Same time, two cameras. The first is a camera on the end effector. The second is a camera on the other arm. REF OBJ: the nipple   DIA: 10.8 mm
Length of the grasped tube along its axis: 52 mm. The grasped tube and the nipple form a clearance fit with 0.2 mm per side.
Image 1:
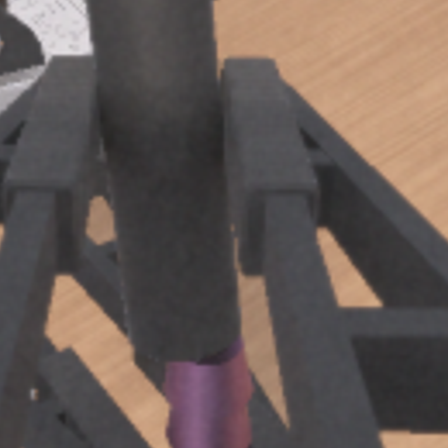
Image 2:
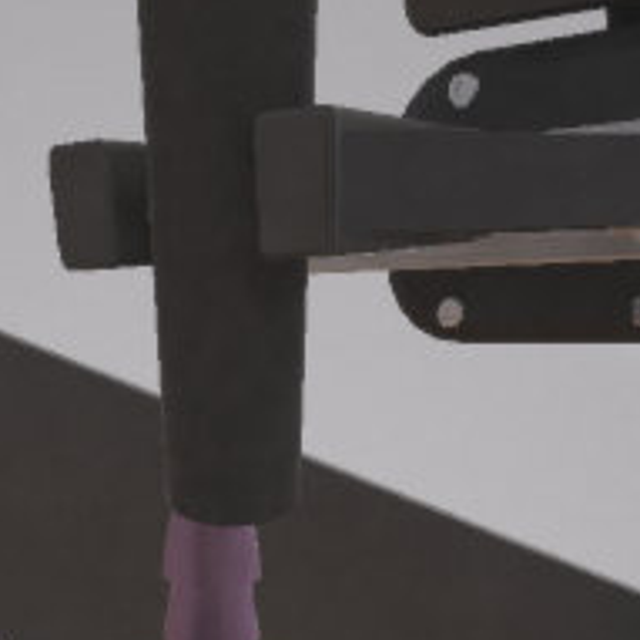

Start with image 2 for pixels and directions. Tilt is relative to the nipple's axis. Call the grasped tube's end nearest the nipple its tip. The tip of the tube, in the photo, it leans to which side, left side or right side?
right
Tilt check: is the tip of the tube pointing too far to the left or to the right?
right
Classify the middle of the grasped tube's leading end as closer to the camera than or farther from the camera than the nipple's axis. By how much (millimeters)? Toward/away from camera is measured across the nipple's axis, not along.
Closer, 2 mm
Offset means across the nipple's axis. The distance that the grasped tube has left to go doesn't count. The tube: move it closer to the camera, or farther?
Farther
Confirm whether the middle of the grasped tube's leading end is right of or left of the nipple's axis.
Right
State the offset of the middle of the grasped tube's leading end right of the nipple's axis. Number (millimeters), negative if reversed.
+2
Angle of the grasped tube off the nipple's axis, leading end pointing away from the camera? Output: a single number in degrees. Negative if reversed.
+10.8
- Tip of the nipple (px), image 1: x=207, y=341
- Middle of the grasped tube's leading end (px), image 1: x=185, y=332
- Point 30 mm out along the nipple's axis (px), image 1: x=205, y=114
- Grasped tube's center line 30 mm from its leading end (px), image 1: x=158, y=87
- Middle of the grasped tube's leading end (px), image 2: x=233, y=499
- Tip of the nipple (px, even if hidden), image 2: x=212, y=508
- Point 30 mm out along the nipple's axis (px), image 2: x=213, y=171
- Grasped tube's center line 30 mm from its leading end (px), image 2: x=228, y=151
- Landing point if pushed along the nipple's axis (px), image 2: x=232, y=512
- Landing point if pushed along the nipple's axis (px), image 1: x=185, y=341
